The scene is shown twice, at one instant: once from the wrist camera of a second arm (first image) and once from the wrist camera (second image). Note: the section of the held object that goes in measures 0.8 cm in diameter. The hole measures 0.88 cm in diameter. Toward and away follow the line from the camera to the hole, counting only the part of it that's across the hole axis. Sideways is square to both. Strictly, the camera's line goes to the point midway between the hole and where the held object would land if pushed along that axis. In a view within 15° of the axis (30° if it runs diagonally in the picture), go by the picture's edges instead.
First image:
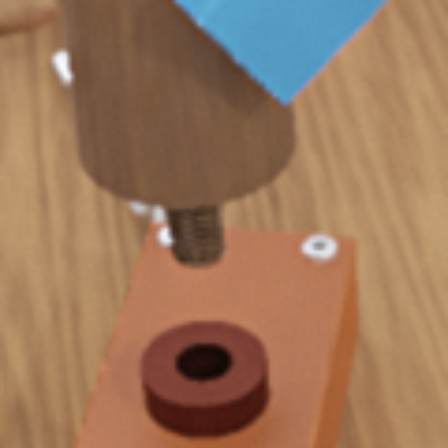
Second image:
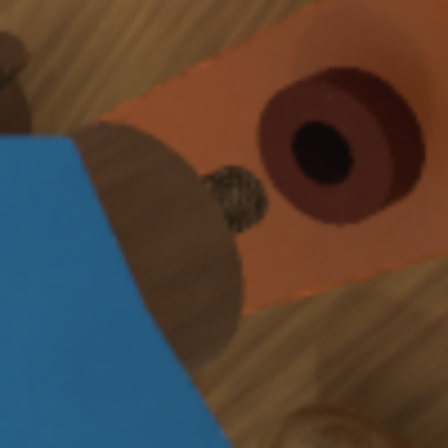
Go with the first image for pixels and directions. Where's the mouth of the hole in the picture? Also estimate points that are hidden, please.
[204, 362]

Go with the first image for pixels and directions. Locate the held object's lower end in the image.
[198, 252]

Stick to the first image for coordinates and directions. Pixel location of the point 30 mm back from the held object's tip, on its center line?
[180, 73]

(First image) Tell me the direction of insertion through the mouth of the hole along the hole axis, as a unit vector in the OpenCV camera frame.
[-0.03, 0.69, 0.72]

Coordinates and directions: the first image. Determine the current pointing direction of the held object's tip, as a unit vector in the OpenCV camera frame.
[-0.03, 0.69, 0.72]

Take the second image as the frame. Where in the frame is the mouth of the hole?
[321, 153]

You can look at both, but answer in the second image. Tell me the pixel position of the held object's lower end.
[241, 195]

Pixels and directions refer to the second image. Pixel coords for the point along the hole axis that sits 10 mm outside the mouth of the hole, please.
[272, 177]

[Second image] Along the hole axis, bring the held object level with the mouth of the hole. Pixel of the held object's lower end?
[338, 148]

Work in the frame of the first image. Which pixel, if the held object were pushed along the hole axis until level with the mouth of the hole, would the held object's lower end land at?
[208, 350]

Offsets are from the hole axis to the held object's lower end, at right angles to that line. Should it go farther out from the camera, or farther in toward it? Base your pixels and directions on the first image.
Farther in toward the camera, 2.6 mm.

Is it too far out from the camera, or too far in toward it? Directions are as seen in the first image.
Too far out from the camera, 2.6 mm.
